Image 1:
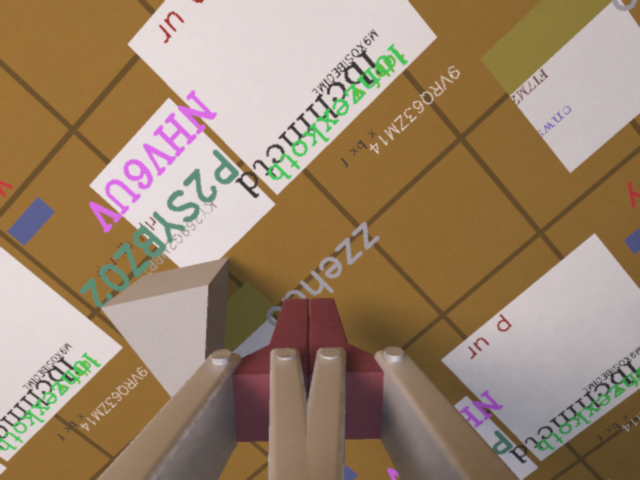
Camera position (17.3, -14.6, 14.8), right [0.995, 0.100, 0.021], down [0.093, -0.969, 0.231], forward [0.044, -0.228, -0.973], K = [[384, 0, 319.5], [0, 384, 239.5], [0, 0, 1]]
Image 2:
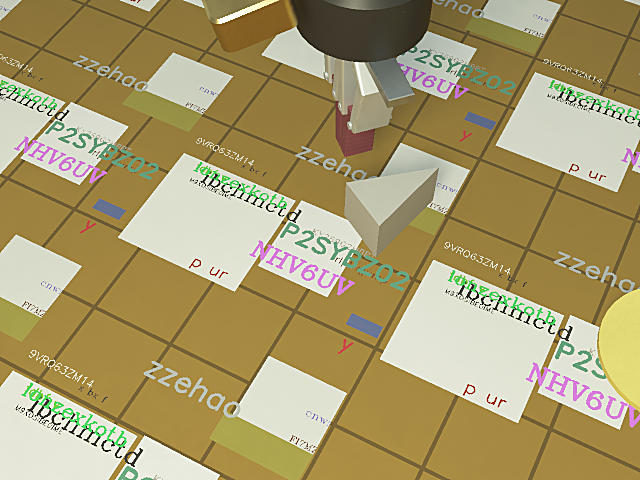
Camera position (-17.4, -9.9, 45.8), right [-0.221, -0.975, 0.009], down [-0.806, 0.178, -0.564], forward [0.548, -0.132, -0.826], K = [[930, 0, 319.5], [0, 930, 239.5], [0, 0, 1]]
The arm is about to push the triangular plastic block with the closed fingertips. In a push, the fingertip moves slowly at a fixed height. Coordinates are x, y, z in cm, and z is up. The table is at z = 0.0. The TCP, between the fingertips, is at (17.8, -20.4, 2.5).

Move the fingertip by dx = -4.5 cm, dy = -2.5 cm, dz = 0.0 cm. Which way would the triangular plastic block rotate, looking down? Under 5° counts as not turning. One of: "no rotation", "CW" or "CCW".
CW

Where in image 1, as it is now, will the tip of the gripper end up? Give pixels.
(176, 376)

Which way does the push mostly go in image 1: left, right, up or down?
left

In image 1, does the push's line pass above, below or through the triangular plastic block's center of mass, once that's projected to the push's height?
Below it
